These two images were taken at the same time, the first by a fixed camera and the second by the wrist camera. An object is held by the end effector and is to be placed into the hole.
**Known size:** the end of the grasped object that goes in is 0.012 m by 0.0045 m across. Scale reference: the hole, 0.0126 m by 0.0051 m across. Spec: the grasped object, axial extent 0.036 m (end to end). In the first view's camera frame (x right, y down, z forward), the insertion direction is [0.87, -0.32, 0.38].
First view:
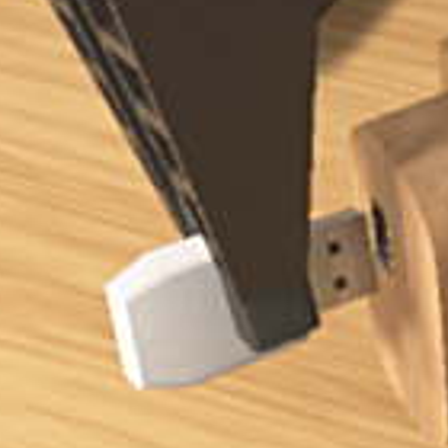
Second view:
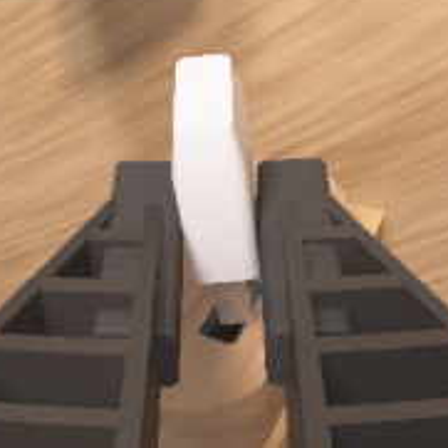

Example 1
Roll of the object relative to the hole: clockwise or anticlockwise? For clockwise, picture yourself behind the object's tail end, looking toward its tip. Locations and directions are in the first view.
Anticlockwise
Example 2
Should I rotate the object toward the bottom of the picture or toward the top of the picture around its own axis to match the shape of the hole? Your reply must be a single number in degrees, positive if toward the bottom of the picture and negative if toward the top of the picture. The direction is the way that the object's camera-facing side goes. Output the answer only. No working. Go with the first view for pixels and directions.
23
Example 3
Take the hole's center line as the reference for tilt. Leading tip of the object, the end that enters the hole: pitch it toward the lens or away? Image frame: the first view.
Toward the lens
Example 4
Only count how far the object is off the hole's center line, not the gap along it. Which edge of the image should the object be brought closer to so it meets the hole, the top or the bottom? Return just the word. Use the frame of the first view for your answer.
top
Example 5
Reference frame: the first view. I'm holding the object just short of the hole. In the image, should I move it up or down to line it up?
up
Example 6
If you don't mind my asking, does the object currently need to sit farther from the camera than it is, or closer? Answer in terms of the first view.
closer
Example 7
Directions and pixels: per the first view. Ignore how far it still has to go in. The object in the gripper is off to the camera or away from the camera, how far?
Away from the camera, 1 mm.
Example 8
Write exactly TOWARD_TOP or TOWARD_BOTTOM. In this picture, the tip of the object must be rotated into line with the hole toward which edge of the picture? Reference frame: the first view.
TOWARD_TOP
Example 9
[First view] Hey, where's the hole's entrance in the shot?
[381, 236]
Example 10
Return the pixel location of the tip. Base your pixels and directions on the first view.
[365, 248]
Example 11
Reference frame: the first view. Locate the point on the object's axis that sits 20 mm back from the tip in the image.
[236, 295]
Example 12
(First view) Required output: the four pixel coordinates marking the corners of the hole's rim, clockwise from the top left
[369, 193], [386, 215], [392, 279], [376, 257]
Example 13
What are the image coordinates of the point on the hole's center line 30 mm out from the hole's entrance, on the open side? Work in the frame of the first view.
[181, 319]
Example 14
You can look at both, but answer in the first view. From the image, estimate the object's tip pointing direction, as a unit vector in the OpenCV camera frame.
[0.83, -0.25, 0.49]
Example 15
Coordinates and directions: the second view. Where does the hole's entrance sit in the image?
[232, 308]
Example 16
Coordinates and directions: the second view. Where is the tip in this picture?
[235, 290]
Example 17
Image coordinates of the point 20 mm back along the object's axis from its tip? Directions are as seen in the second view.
[218, 189]
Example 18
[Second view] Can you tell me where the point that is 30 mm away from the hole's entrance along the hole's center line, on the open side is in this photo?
[233, 136]
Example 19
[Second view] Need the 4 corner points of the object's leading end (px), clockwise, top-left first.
[218, 260], [250, 257], [253, 323], [219, 326]
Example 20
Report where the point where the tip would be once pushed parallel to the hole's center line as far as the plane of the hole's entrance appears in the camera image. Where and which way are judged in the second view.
[235, 303]
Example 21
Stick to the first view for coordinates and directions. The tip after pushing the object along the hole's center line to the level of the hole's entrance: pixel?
[381, 242]
